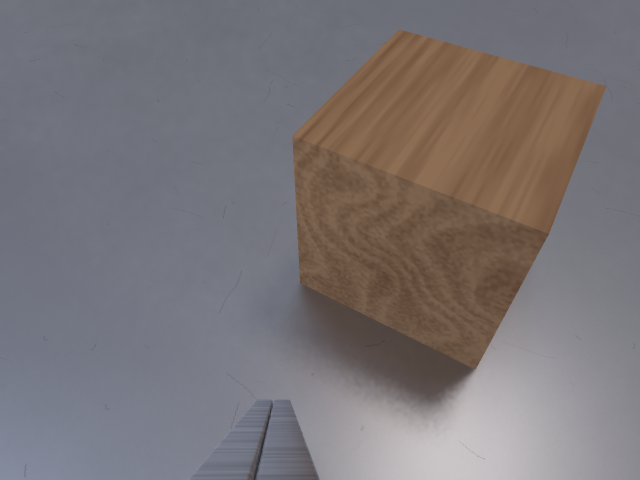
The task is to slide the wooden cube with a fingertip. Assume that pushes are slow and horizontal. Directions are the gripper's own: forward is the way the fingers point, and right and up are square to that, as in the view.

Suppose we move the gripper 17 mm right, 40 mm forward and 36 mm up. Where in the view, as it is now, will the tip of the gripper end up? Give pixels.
(344, 246)

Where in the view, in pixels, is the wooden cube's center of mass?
(436, 195)

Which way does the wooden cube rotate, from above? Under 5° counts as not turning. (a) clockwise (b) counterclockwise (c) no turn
a

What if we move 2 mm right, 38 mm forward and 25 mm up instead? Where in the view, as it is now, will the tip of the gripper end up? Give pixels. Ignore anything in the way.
(292, 284)
